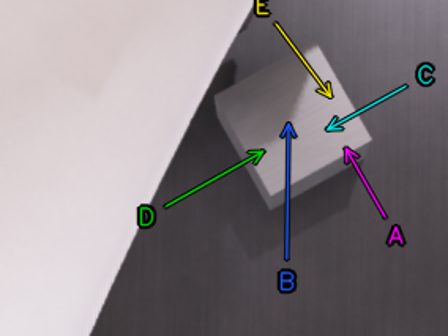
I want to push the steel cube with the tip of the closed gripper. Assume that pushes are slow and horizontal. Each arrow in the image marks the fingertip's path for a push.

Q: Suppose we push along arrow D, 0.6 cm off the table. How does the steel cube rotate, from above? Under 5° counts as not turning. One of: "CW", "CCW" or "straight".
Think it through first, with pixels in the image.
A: The push goes from [165, 206] to [262, 151].
In the image, it goes mostly right.
The center of mass is at [291, 128]. Projected to the push's height, it's at [291, 135].
The push's line passes through the center of mass.
Pushing right, through the center of mass, slides it with almost no turn.
Answer: straight
